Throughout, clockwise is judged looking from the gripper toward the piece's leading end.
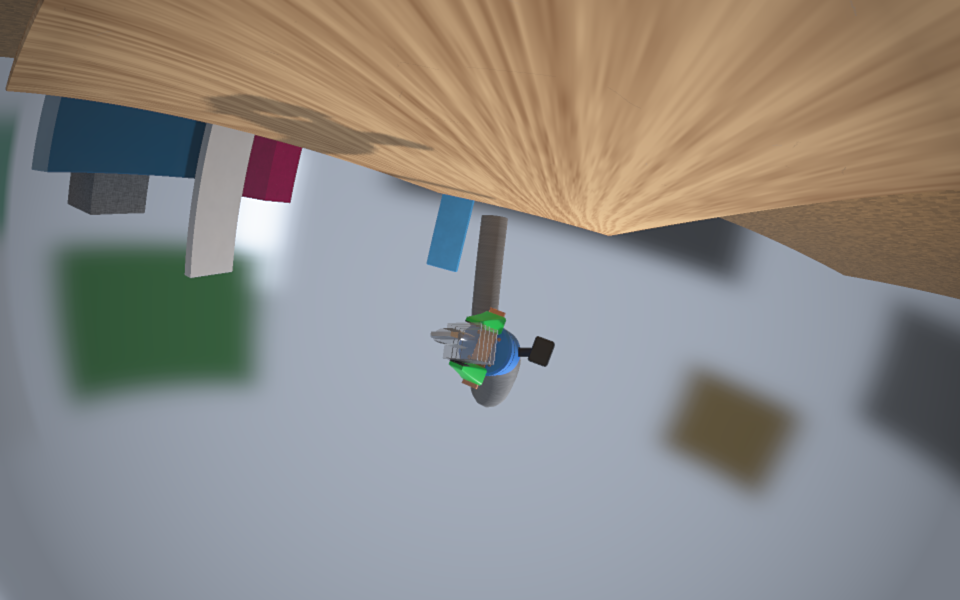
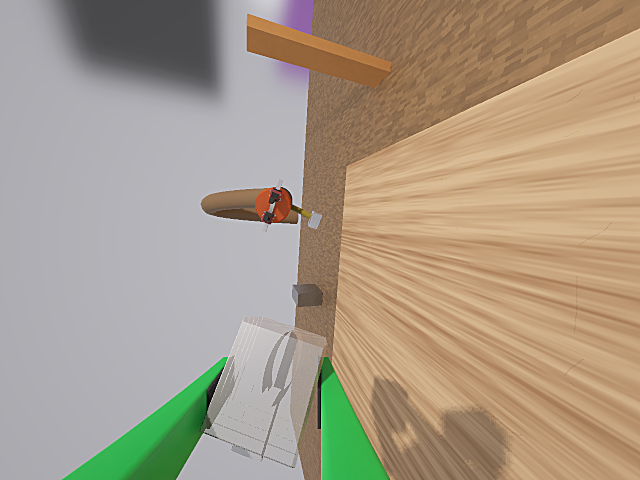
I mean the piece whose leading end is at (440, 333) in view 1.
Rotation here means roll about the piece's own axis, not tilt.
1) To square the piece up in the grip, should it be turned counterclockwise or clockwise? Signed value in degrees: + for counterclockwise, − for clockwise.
17

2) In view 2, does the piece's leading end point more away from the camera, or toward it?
away

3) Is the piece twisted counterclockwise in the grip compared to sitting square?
no
